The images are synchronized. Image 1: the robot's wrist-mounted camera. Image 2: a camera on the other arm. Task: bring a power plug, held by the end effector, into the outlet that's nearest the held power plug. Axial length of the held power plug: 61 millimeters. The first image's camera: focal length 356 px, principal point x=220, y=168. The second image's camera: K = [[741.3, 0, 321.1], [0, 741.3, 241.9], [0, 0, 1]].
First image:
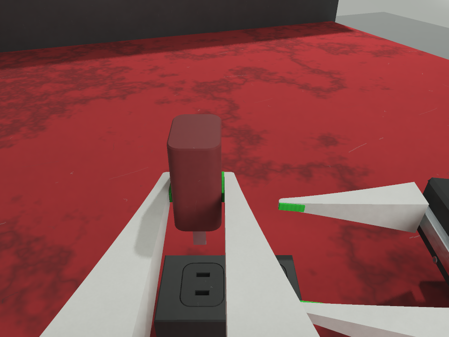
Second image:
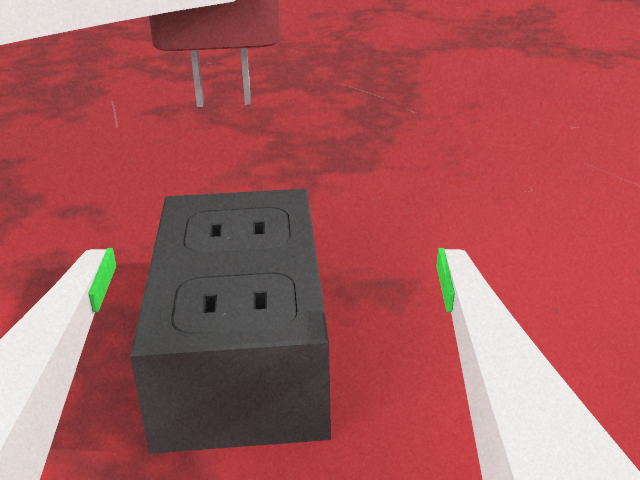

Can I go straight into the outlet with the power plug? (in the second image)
Yes. It's lined up and straight, so slide it straight in.
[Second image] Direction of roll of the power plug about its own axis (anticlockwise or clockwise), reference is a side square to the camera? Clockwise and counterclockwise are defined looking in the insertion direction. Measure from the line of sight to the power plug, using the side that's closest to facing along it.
Clockwise
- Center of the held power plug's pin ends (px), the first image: x=200, y=235
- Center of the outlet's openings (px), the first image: x=202, y=283
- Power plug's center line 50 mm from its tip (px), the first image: x=196, y=152
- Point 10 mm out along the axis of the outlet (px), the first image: x=202, y=271
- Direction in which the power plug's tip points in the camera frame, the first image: [0.00, 0.83, 0.56]
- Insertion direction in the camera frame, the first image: [0.00, 0.83, 0.56]
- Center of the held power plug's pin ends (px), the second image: x=224, y=103
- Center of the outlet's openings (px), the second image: x=237, y=228
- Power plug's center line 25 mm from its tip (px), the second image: x=215, y=8
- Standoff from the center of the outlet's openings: 38.9 mm
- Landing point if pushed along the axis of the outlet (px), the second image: x=236, y=228
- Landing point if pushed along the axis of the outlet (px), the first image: x=202, y=284
